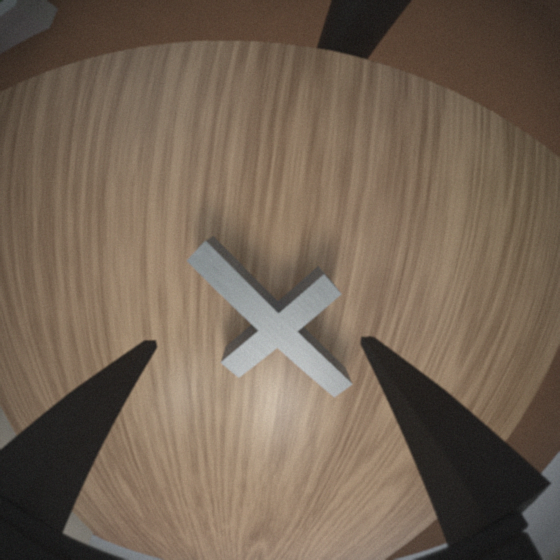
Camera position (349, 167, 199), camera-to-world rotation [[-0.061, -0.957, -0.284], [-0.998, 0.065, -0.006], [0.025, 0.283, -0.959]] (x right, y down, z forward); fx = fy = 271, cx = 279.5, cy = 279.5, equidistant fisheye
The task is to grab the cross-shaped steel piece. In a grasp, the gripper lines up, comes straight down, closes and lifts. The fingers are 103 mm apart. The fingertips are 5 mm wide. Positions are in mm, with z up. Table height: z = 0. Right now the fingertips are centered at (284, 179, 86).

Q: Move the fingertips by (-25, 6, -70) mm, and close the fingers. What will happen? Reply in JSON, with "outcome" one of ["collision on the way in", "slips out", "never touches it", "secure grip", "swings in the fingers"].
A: {"outcome": "secure grip"}

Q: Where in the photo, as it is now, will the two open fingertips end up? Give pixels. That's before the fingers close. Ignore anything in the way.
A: (191, 327) and (324, 325)

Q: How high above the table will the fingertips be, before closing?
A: 15 mm
